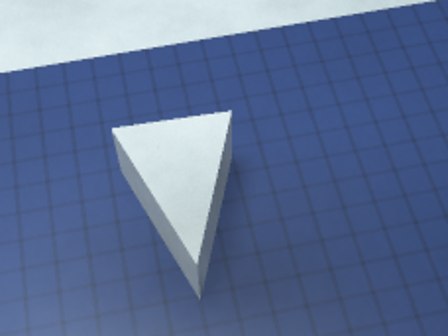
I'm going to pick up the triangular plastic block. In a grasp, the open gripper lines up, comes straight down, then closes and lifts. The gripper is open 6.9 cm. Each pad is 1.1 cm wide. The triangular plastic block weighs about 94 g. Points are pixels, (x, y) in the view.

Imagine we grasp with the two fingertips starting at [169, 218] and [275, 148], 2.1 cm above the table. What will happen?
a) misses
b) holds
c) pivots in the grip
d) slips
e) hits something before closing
e
